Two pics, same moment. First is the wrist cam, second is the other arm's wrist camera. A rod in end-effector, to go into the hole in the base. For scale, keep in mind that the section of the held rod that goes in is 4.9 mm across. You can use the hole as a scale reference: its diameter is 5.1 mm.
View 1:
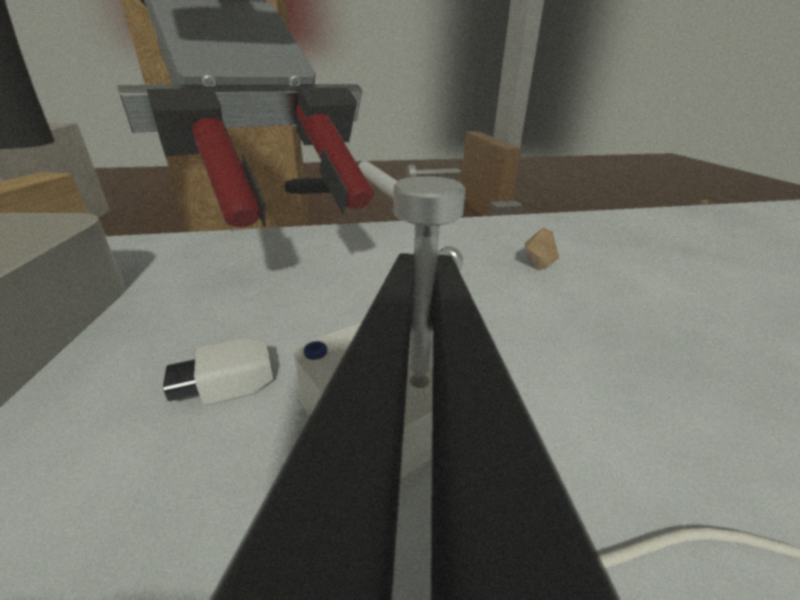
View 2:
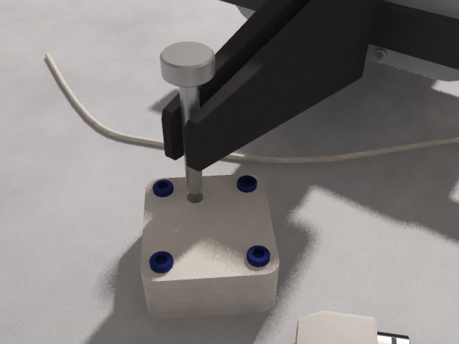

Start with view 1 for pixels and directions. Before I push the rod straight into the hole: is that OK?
Yes. It's lined up and straight, so slide it straight in.

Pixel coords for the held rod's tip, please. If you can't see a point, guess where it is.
(419, 376)

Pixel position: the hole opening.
(419, 380)

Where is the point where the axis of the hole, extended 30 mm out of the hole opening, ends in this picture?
(425, 271)

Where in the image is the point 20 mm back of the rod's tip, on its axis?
(422, 307)

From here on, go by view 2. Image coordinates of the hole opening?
(195, 197)

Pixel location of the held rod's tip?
(195, 194)

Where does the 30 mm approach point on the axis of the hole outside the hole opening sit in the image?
(190, 114)

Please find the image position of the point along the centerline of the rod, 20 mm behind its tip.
(192, 141)

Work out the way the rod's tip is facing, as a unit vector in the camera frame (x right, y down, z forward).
[0.00, 0.75, 0.66]

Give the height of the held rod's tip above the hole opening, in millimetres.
1

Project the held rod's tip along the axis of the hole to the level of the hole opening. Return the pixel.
(195, 197)

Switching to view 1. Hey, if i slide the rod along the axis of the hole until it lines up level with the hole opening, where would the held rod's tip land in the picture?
(419, 380)
